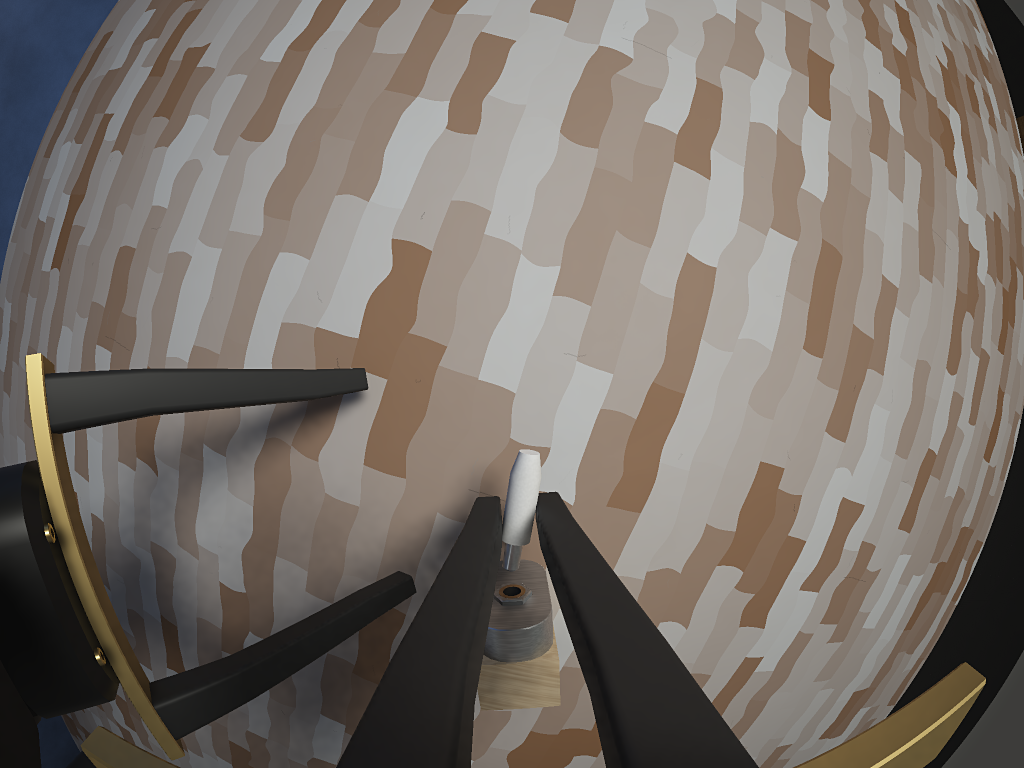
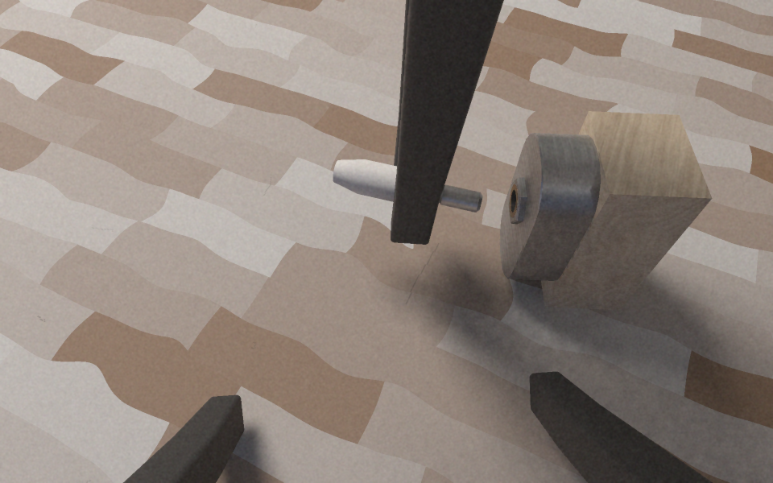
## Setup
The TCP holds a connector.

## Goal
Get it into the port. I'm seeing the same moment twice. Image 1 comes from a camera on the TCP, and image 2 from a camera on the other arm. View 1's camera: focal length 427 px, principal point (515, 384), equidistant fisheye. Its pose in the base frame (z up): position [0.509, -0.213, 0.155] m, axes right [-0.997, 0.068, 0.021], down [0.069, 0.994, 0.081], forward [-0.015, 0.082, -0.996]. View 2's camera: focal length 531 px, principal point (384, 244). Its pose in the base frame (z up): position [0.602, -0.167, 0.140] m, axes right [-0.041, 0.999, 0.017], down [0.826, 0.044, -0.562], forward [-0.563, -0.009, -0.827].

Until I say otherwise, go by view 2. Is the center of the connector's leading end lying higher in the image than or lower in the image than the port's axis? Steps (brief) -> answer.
Leading end at (481, 203), port at (513, 201)
Gap along the axis ≈ 8.2 mm
Pushed straight in, it lands at (512, 204)
Its miss has a component of 3.5 px toward the bottom of the picture
Scale that way ≈ 3.85 px/mm
Offset = 3.5 / 3.85 = 0.9 mm
Answer: Lower
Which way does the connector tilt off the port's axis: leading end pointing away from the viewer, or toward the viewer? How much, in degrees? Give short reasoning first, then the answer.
If it were straight, the connector would be seen about 80° from end-on
It's seen about 88° from end-on
Its back end leans 88 - 80 = 8° away from the viewer, so its leading end points toward the viewer
Answer: Toward, 8°
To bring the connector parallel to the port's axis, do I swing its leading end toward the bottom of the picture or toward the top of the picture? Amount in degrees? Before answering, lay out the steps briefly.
Leading end at (481, 203)
30 mm back along its center line: (370, 178)
If it were straight, that would be at (366, 198)
The difference has a component of 19.7 px toward the top of the picture
At about 3.78 px/mm, that's 19.7 / 3.78 = 5.2 mm
Its back end leans asin(5.2 / 30) = 10° that way, so its leading end points toward the bottom of the picture
Answer: Up, 10°
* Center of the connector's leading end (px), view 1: (510, 568)
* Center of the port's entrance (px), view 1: (512, 591)
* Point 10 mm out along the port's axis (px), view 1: (509, 565)
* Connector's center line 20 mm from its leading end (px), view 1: (519, 513)
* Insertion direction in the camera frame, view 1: [0.07, 0.99, 0.08]
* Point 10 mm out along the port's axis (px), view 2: (475, 199)
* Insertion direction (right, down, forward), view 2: [1.00, 0.04, -0.01]
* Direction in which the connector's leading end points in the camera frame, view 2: [0.97, 0.23, -0.12]
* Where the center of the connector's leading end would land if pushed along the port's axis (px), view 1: (511, 589)
